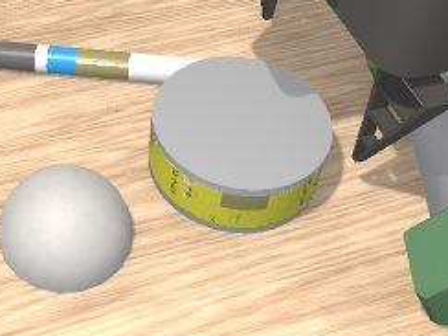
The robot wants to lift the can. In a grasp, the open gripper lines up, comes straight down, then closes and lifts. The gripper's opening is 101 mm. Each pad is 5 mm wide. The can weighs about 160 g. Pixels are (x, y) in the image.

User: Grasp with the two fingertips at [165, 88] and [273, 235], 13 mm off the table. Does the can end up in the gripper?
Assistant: Yes
